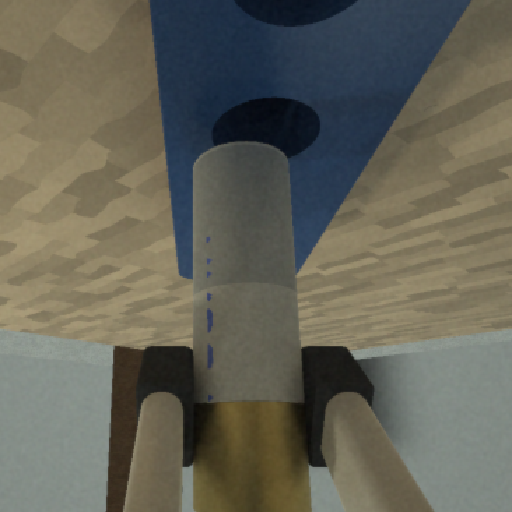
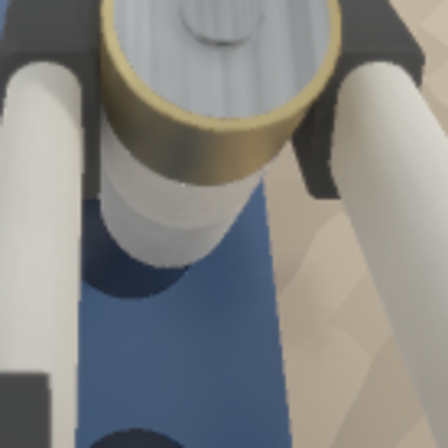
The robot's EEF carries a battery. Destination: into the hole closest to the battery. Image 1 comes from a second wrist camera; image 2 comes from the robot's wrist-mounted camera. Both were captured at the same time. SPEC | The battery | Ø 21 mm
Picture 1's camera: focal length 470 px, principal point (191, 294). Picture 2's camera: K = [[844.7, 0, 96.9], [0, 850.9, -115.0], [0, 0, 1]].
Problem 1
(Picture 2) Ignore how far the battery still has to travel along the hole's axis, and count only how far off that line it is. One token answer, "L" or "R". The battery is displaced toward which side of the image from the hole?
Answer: R

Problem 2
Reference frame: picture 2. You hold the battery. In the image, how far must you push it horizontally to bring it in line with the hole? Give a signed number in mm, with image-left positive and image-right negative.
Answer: +5.5 mm

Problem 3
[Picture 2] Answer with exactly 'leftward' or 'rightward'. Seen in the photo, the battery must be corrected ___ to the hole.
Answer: leftward

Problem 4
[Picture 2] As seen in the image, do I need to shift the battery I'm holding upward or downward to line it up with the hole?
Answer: downward

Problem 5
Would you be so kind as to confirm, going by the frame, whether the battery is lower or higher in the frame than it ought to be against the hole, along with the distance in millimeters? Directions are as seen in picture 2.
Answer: Higher, 2.1 mm
